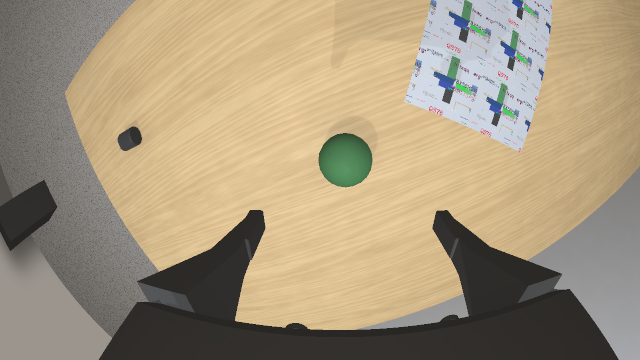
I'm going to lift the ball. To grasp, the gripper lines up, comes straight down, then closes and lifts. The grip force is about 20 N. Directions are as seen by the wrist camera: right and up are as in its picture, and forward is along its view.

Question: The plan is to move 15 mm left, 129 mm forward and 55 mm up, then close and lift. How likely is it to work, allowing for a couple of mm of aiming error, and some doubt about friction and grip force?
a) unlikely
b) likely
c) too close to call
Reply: a

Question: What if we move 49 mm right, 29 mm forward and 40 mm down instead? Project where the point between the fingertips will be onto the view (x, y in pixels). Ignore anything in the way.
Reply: (414, 269)

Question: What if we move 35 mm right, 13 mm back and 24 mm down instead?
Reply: (420, 270)
